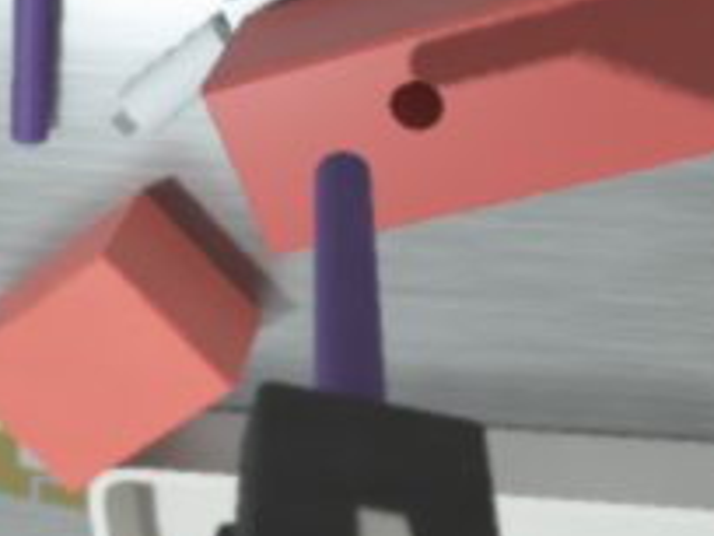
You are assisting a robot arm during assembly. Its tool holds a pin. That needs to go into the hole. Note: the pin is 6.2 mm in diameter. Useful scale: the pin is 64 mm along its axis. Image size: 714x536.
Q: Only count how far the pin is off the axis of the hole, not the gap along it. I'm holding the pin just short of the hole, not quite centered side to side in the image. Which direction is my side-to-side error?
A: Leftward.
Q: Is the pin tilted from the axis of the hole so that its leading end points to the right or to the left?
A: left
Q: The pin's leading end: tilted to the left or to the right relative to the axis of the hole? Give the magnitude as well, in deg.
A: 10° left
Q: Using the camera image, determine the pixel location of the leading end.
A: (342, 176)
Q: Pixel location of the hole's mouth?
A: (416, 106)
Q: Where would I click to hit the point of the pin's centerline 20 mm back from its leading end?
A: (346, 282)
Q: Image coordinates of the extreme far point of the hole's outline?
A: (409, 129)
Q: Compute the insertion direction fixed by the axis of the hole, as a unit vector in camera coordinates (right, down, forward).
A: [0.18, -0.41, 0.89]
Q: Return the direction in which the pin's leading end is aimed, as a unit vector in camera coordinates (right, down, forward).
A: [0.00, -0.43, 0.90]
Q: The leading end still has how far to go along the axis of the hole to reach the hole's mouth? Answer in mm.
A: 21.0 mm
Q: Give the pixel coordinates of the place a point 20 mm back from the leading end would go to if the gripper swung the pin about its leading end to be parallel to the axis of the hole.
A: (307, 278)
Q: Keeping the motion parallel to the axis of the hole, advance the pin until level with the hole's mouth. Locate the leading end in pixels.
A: (371, 92)
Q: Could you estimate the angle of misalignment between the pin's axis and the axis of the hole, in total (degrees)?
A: 11
